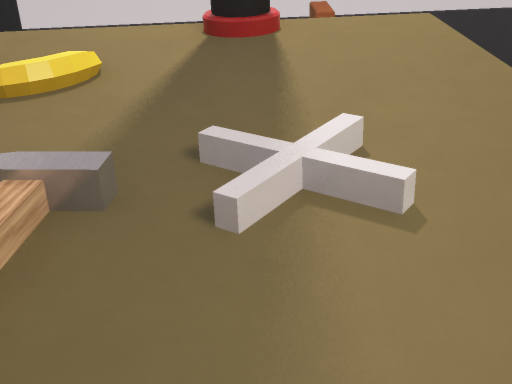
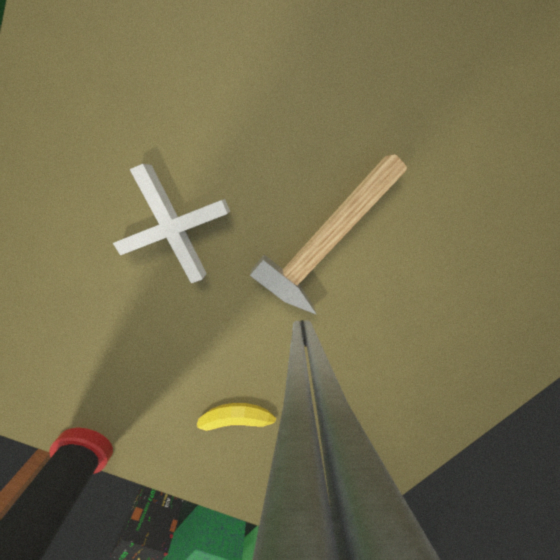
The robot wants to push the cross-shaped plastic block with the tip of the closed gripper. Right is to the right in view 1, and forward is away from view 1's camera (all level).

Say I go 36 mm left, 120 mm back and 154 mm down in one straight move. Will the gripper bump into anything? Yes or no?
No
